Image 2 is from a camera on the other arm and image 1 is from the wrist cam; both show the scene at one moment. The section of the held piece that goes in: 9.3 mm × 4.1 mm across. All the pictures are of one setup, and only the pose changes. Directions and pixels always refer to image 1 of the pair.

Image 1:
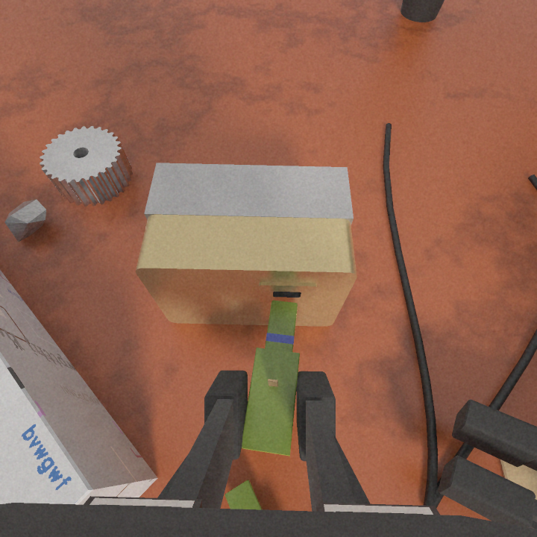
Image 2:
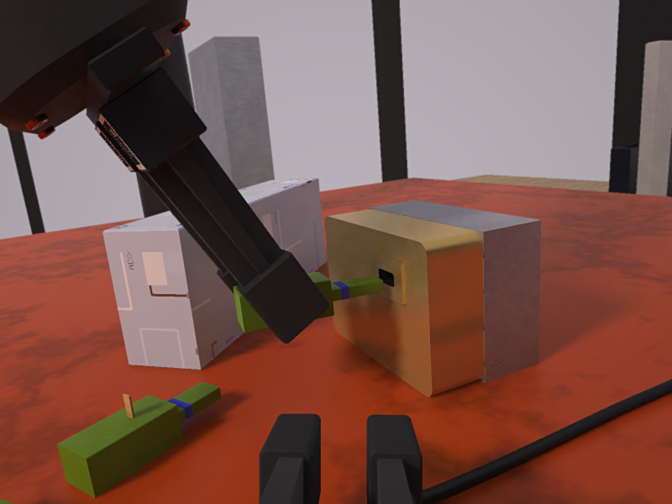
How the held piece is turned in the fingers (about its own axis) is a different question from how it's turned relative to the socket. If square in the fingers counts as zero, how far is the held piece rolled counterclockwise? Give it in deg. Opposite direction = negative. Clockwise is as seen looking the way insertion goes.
0
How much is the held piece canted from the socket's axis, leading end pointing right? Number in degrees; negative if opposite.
7
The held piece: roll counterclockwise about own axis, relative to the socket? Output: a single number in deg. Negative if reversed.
3
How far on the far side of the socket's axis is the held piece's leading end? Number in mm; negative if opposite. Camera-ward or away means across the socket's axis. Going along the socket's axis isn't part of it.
1.6
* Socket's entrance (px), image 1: (286, 294)
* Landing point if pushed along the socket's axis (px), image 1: (284, 296)

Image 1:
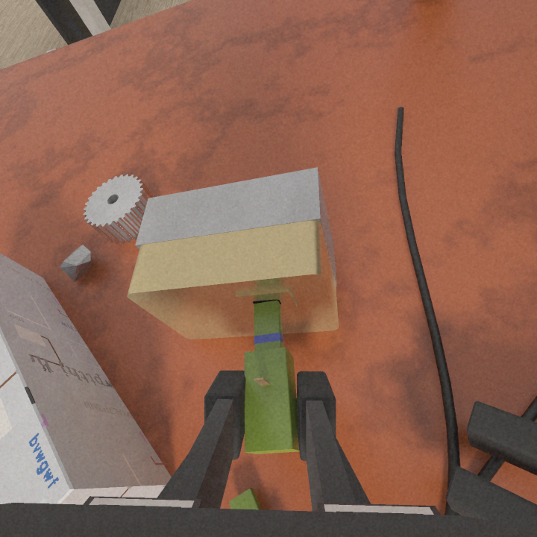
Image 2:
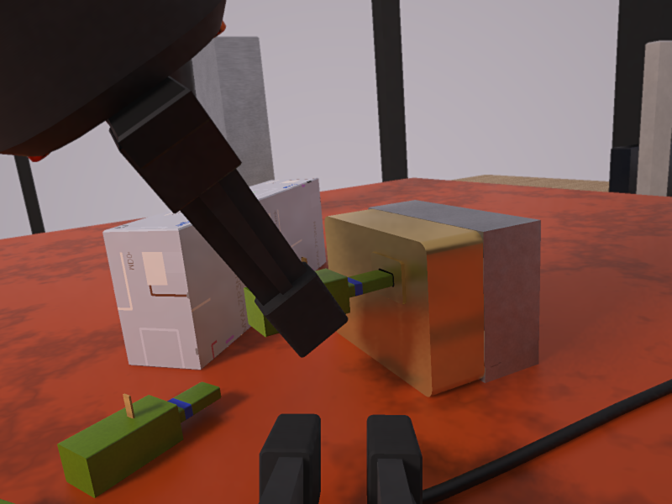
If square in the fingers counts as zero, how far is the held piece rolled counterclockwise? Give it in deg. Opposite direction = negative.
14
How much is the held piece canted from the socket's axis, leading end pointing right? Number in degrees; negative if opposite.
-4
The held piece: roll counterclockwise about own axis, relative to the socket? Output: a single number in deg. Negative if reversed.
0
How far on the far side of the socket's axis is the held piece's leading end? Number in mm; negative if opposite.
0.0
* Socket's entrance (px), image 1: (267, 303)
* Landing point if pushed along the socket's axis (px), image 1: (267, 302)

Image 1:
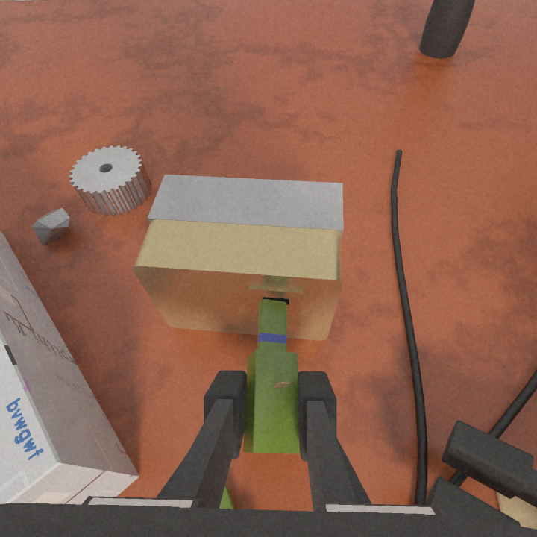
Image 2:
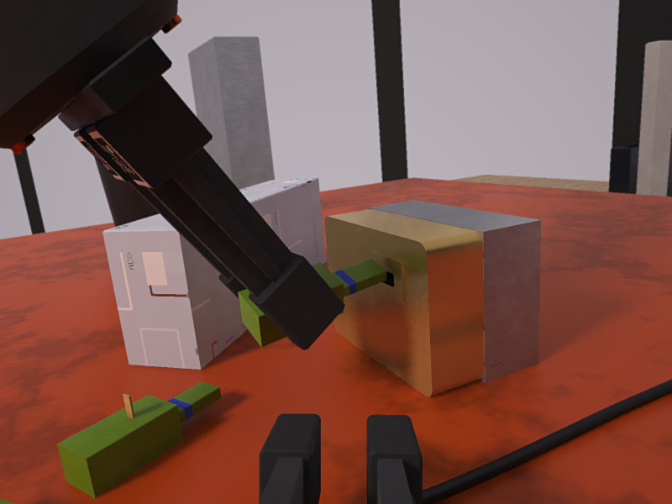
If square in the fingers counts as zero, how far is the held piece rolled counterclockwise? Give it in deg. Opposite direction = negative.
-19
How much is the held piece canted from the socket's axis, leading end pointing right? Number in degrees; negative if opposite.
-5
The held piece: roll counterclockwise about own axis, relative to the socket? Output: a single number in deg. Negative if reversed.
-19
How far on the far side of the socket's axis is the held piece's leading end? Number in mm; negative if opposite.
-3.2
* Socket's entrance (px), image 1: (275, 301)
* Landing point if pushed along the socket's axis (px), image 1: (273, 296)
